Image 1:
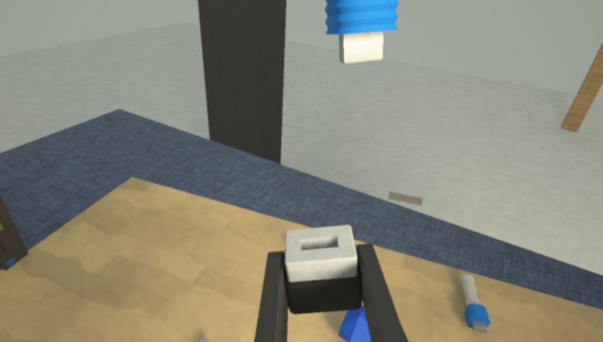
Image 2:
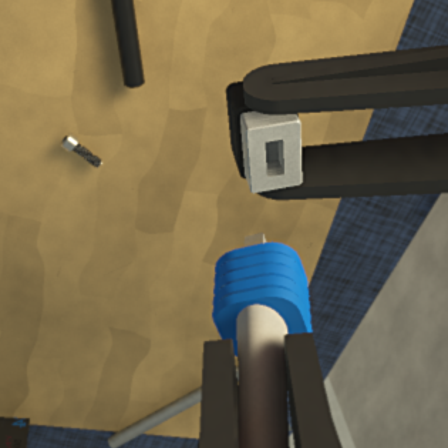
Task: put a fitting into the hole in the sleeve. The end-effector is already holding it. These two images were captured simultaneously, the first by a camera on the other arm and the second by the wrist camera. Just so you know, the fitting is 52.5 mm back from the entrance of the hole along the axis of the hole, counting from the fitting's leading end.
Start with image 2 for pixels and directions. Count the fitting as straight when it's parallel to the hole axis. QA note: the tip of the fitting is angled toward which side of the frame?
Right

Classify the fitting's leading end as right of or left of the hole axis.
Left

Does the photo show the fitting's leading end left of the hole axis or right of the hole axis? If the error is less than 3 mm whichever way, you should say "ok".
Left

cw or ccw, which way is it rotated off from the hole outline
ccw

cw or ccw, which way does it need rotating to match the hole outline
cw

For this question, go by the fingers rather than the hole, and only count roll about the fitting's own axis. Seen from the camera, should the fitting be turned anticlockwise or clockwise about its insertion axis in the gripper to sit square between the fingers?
Clockwise

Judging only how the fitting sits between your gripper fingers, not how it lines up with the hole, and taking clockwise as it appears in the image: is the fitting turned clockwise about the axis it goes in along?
No

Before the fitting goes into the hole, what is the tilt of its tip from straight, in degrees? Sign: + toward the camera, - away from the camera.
-4.4°

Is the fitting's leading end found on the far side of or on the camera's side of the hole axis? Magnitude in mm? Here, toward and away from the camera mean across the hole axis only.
Camera's side, 19 mm

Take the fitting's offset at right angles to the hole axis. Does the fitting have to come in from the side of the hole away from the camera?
No
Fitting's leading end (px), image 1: (360, 61)
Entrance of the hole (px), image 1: (319, 243)
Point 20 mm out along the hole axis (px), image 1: (314, 193)
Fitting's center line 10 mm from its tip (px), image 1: (360, 21)
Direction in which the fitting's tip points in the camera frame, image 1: [0.07, 0.92, 0.37]
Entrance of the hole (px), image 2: (275, 158)
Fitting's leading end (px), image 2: (261, 252)
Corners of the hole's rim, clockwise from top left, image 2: (265, 142), (283, 139), (284, 174), (267, 177)
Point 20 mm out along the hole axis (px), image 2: (292, 203)
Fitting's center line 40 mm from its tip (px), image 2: (263, 418)
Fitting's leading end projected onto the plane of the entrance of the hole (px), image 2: (219, 118)
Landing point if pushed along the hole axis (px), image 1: (361, 209)

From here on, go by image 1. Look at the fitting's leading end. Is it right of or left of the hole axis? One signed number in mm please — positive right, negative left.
15

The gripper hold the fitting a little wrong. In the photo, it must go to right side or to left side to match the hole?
Left side
